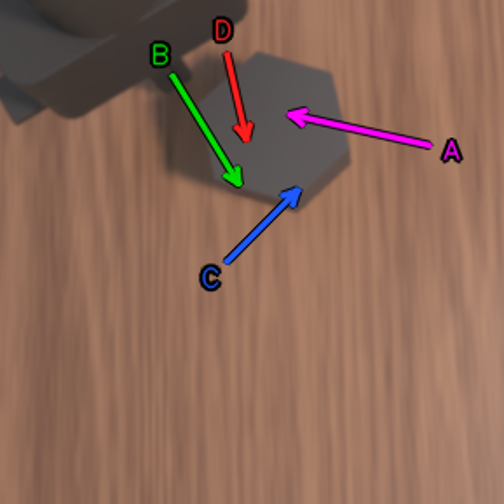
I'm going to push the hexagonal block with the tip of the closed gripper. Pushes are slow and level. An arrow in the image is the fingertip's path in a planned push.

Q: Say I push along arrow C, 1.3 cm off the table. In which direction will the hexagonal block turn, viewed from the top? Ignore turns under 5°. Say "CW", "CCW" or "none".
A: CCW
